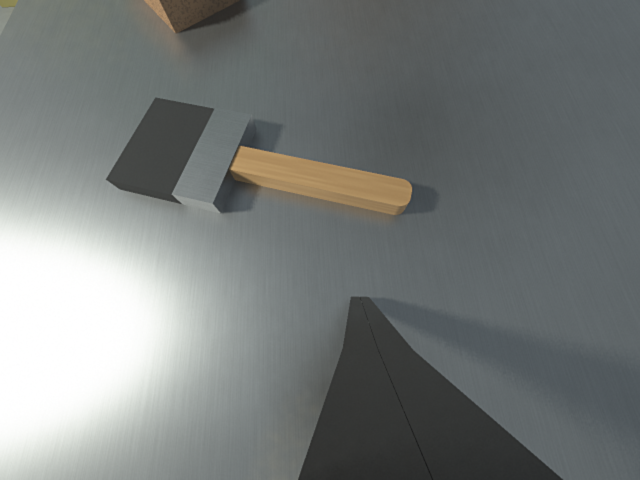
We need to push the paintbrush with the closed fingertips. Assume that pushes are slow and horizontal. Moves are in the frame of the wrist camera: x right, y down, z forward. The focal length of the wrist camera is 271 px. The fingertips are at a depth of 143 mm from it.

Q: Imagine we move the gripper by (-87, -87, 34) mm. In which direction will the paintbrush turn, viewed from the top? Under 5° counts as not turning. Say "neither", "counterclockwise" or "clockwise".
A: neither

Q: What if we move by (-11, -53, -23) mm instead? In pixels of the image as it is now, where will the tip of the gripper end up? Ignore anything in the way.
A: (341, 190)

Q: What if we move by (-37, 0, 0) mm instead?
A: (289, 299)
